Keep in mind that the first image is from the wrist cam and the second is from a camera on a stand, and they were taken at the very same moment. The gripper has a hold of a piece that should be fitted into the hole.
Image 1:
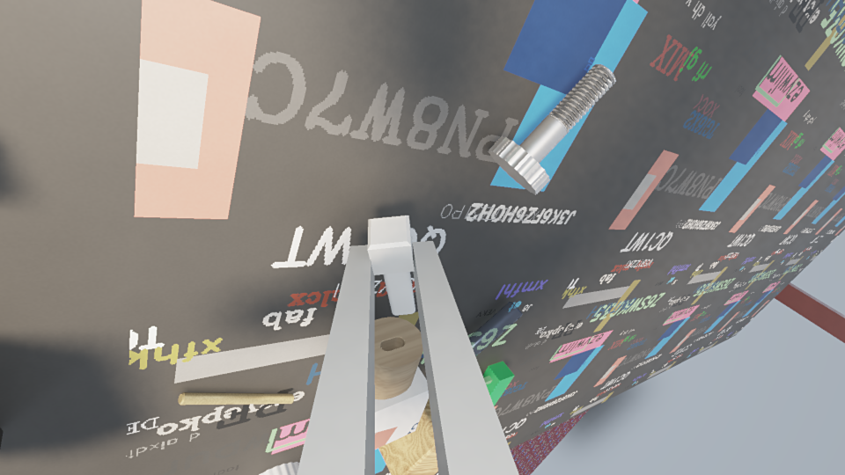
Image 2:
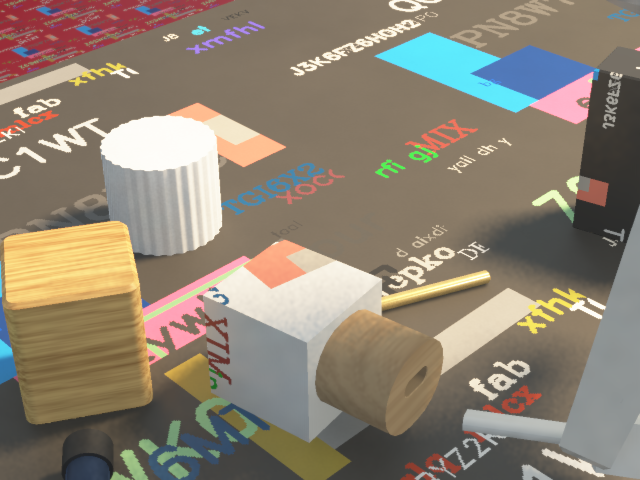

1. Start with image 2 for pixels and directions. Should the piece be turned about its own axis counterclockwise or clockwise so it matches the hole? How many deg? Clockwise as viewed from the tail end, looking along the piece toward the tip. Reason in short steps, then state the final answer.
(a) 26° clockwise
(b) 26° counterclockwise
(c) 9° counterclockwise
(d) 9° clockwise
Across its tip, its midline runs from (464, 427) to (465, 412)
Matched to the hole, that would run from (465, 425) to (465, 413)
So it's rolled about 26° clockwise
Final answer: b

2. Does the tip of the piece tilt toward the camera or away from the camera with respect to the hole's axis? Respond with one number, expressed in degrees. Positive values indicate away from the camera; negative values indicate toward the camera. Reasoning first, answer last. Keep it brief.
If it were straight, the piece would be seen about 70° from end-on
It's seen about 84° from end-on
Its tail end leans 84 - 70 = 14° away from the camera, so its tip points toward the camera
Final answer: -14

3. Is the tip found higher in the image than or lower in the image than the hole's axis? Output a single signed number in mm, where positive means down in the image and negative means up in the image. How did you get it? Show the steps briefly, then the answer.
Tip at (465, 419), hole at (416, 382)
Gap along the axis ≈ 15.9 mm
Pushed straight in, it lands at (410, 394)
Its miss has a component of 13.8 px down in the image
Scale that way ≈ 3.98 px/mm
Offset = 13.8 / 3.98 = 3.5 mm
Final answer: +3.5

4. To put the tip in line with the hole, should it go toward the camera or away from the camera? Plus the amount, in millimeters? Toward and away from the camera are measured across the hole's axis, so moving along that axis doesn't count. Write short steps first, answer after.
Image 2: tip at (465, 419), hole at (416, 382)
Image 1: tip at (403, 310), hole at (392, 343)
Let g be the gap along the axis, d the offset away from image 2's camera, and s the offset downward in image 2
s ≈ 3.5 mm
In image 2 it looks 14.5 mm out along the axis: 0.92 g + 0.39 d = 14.5
In image 1 it looks 0.5 mm across the axis (right is positive): -1.0 d + 0.09 s = 0.5
Solving: g = 15.8 mm, d = -0.2 mm
Final answer: Away, 0.2 mm

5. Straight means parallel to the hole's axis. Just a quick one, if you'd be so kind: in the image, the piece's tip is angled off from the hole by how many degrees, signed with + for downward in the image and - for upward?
+17°
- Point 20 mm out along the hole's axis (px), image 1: (402, 308)
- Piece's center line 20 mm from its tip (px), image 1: (397, 279)
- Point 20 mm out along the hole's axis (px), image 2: (486, 413)
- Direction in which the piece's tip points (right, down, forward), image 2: [-0.96, -0.10, 0.25]
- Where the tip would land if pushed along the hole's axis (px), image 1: (395, 337)

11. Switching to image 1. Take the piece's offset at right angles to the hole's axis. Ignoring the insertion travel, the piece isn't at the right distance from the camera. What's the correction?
Bring it closer to the camera.

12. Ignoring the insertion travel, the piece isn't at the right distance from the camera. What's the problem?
It's too far from the camera.
